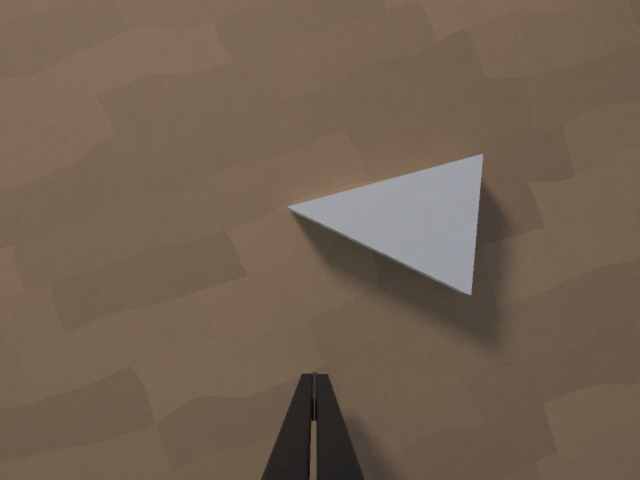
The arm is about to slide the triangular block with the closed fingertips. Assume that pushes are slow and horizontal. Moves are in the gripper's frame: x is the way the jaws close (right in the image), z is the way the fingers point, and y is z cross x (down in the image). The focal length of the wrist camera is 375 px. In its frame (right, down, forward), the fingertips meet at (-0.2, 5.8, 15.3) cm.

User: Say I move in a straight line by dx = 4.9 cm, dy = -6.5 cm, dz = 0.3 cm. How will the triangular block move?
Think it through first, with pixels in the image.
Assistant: The push goes from (314, 382) to (435, 225).
In the image, it goes mostly up.
The center of mass is at (409, 219).
The push's line passes right of the center of mass.
Pushing up, right of the center of mass, turns it counterclockwise.
Answer: It slides, and turns counterclockwise by about 30° (seen from above).

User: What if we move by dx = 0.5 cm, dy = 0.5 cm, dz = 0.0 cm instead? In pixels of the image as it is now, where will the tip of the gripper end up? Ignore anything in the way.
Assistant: (327, 394)
